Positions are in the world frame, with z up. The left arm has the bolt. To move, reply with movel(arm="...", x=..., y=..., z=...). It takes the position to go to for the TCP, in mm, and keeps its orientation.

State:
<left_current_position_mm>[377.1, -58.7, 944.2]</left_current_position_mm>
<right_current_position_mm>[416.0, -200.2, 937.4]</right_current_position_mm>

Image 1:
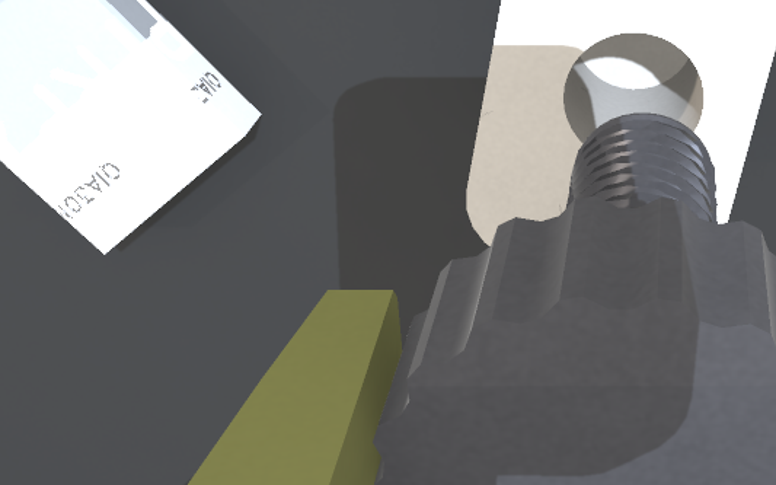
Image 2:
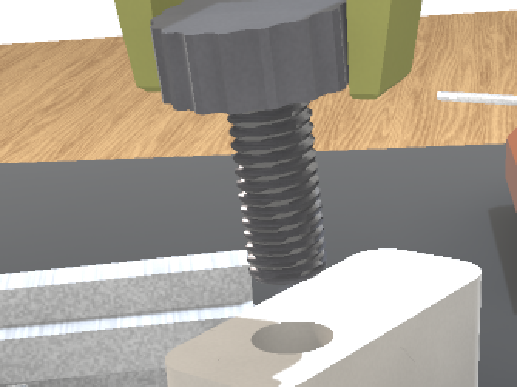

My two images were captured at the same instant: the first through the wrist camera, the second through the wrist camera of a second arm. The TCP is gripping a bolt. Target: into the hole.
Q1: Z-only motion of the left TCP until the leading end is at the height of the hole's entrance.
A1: movel(arm="left", x=377.1, y=-58.7, z=928.4)
